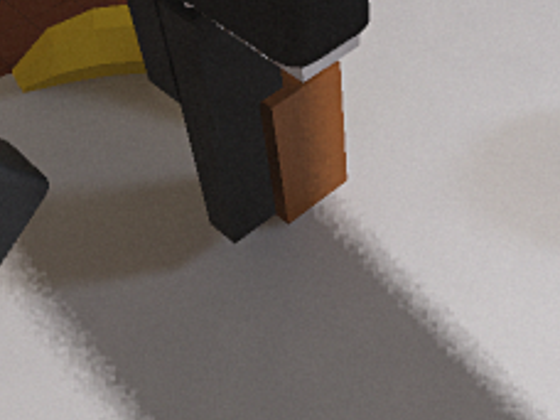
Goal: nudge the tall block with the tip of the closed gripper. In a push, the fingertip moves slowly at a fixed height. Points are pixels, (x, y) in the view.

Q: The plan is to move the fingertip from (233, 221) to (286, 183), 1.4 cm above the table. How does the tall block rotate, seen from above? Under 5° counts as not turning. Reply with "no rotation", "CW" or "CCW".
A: no rotation
